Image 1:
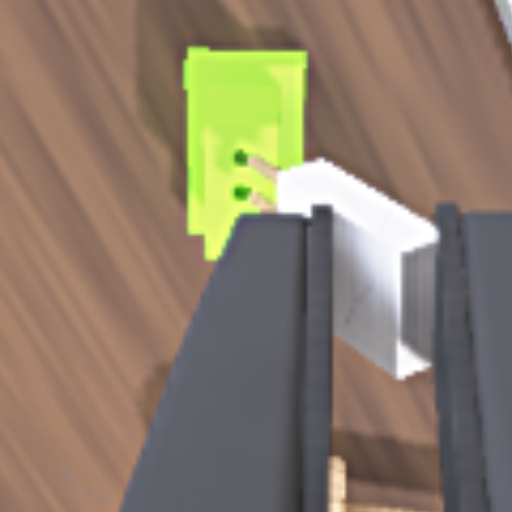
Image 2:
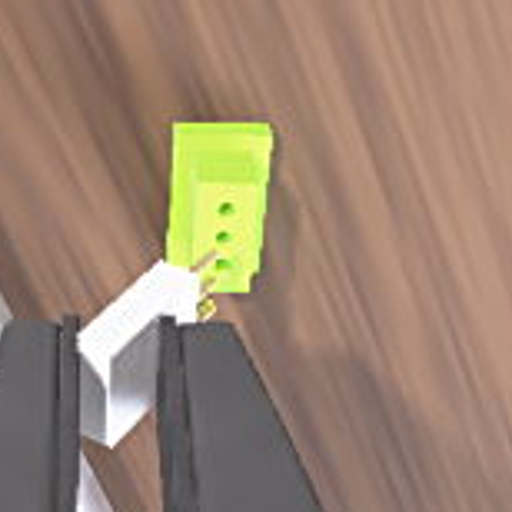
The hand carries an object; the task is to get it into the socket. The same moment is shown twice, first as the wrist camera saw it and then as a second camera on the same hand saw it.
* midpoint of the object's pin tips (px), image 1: (255, 198)
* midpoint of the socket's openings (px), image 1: (242, 194)
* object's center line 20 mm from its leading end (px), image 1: (391, 287)
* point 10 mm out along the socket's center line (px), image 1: (237, 252)
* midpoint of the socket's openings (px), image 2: (223, 238)
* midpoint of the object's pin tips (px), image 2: (212, 279)
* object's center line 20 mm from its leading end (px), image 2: (112, 375)
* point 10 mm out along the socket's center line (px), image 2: (231, 285)
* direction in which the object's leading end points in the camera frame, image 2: [0.57, -0.53, 0.64]
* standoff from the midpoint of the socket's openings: 4.8 mm
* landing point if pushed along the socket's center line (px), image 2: (209, 256)
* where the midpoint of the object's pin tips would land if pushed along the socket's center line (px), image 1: (257, 171)
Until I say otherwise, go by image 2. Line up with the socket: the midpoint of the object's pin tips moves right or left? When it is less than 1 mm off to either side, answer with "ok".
right
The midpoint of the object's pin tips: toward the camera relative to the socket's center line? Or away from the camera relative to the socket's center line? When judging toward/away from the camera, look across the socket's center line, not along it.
away
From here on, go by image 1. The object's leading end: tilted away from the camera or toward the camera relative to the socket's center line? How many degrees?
away, 8.4 degrees
